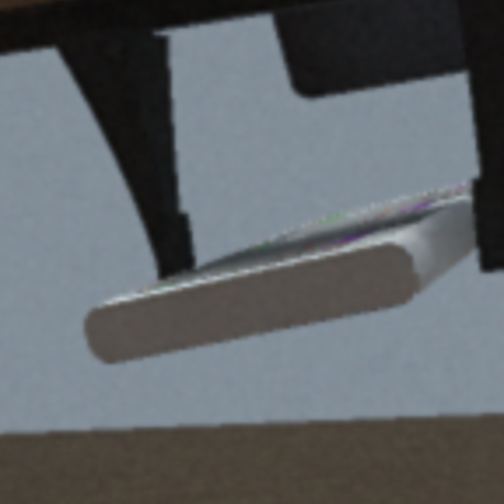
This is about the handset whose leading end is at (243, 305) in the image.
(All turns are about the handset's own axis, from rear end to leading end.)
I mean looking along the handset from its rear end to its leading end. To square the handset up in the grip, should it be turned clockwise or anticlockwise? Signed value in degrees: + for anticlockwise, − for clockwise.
+6
